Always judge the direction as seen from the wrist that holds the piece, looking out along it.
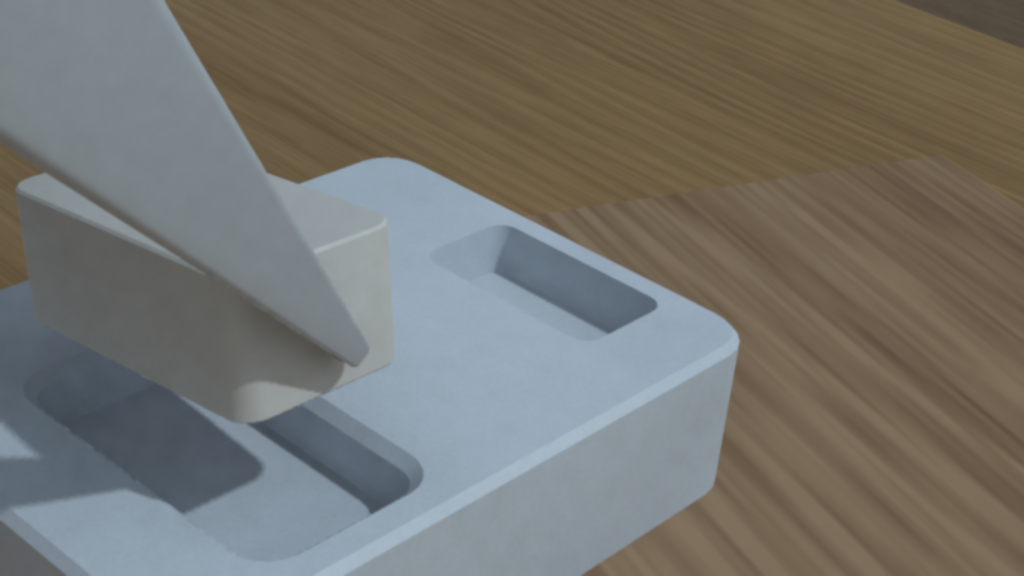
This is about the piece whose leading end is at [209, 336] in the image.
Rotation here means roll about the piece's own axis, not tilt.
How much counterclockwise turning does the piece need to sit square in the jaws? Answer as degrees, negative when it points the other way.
+1.4
